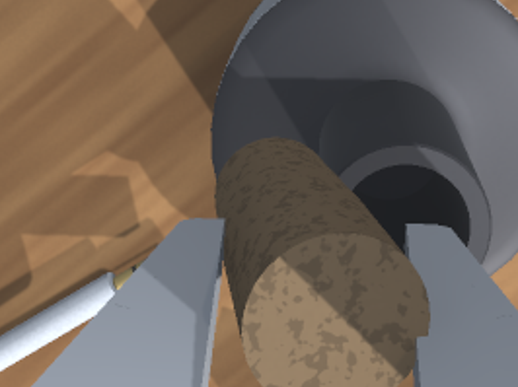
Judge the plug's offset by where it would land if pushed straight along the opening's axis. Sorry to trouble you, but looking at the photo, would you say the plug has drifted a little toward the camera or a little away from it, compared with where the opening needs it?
toward

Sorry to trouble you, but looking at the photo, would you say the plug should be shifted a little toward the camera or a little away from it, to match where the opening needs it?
away

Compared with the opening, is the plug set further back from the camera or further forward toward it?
Further forward

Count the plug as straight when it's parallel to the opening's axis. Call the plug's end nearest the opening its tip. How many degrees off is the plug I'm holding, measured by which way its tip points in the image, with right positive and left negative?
-11°

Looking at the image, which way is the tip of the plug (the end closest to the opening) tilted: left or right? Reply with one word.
left

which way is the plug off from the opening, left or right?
left

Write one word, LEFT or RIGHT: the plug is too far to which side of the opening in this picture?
LEFT

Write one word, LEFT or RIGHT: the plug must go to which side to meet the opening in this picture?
RIGHT
